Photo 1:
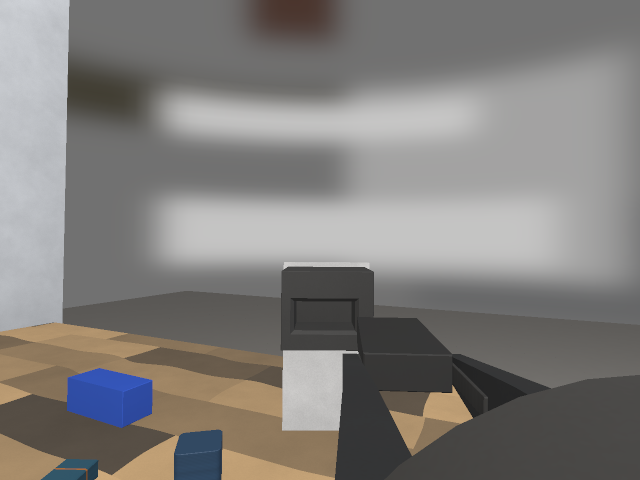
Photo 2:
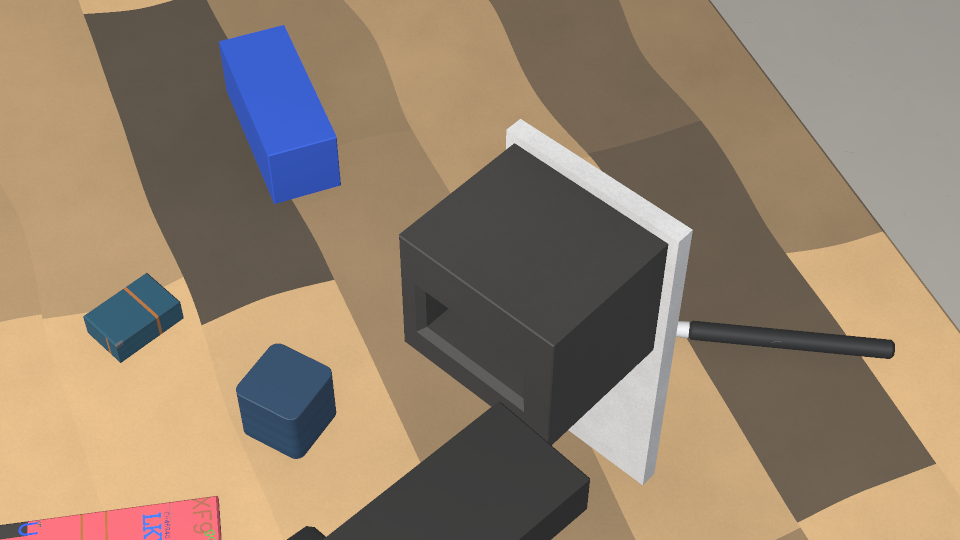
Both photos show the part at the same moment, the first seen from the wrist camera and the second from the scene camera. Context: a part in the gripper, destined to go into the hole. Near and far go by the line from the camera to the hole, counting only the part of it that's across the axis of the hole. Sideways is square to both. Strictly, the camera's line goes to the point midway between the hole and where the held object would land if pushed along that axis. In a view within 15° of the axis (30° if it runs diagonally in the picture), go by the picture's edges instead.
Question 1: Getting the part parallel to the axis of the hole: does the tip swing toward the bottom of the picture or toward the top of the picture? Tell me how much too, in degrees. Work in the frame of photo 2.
3° up
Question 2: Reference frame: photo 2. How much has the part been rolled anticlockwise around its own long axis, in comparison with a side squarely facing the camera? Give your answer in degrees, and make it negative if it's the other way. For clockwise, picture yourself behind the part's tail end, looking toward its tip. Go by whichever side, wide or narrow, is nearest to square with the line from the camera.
24
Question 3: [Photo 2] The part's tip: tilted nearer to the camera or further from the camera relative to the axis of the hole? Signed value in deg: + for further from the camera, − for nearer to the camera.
-2
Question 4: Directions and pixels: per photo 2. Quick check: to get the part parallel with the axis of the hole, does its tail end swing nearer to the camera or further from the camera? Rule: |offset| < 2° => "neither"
neither
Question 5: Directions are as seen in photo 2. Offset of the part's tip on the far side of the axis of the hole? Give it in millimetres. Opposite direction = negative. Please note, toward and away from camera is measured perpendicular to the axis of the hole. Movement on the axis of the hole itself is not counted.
-9
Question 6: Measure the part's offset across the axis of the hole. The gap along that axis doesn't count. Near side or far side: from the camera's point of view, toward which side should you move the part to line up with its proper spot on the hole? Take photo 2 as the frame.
Far side
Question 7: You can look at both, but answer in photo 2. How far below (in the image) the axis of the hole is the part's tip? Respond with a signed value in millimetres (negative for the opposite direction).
33
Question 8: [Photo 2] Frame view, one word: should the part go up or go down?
up
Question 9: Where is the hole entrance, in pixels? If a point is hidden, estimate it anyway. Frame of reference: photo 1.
(324, 316)
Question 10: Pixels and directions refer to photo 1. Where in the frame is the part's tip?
(386, 330)
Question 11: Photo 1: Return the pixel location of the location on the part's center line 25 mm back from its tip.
(392, 341)
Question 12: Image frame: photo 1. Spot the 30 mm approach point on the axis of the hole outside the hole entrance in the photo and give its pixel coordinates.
(325, 328)
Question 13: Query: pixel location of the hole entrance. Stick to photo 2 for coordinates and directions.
(469, 347)
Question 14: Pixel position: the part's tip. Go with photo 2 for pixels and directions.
(543, 453)
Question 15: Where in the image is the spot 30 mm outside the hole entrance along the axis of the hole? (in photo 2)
(387, 418)
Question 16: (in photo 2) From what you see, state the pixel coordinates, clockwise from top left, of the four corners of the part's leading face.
(501, 402), (589, 478), (587, 505), (500, 430)
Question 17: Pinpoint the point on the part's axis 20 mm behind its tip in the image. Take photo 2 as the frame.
(486, 501)
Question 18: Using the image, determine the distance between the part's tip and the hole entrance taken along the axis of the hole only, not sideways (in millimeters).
9
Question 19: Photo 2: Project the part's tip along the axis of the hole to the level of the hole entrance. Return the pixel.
(566, 432)
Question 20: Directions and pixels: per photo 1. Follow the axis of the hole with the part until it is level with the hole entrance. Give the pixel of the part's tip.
(384, 326)
